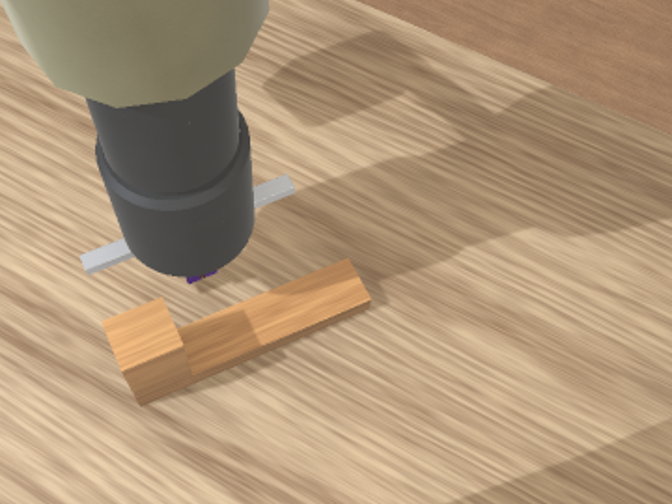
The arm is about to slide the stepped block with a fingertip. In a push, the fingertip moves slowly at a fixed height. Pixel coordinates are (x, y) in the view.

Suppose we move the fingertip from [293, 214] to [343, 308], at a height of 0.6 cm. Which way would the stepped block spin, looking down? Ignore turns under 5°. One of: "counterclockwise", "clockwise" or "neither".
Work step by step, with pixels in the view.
In the view, it goes mostly down.
The center of mass is at [205, 338]. Projected to the push's height, it's at [207, 346].
The push's line passes right of the center of mass.
Pushing down, right of the center of mass, turns it clockwise.
Answer: clockwise
